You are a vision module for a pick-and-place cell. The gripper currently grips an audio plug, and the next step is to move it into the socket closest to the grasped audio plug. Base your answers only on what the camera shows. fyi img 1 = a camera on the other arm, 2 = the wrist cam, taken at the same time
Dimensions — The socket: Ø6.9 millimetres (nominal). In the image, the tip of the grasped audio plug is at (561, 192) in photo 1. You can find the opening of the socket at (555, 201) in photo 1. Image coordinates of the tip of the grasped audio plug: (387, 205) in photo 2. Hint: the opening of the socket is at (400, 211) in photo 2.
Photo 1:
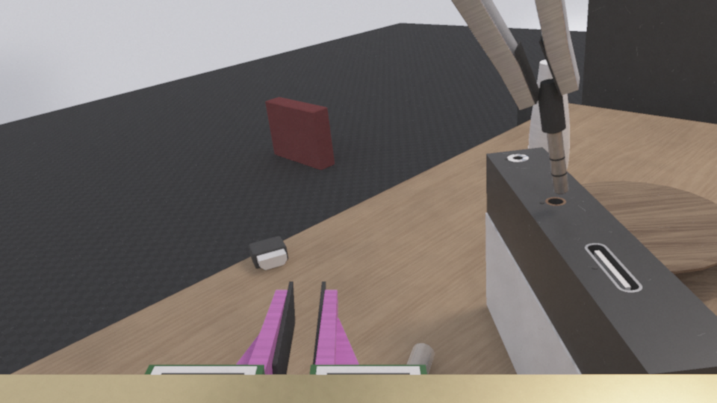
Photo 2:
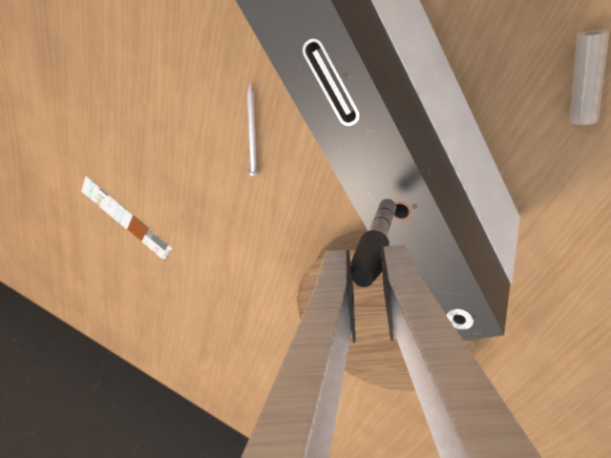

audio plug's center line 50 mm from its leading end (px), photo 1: (548, 82)
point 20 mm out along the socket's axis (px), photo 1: (557, 160)
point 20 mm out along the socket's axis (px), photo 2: (386, 237)
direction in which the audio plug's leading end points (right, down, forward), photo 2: [0.29, -0.45, 0.84]
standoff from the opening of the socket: 7.9 mm
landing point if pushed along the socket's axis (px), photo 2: (393, 196)
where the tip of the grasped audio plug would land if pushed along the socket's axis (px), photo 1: (560, 208)

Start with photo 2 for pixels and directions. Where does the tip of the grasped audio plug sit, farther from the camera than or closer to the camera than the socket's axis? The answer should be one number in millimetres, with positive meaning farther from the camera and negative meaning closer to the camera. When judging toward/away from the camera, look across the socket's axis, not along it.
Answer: -4.6

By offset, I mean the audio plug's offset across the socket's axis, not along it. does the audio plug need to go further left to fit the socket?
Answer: no

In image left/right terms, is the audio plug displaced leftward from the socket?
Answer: Yes

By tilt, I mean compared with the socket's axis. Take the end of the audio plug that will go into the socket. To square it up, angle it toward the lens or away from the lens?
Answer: Toward the lens

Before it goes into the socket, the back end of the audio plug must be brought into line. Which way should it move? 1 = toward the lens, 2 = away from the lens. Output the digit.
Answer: 2
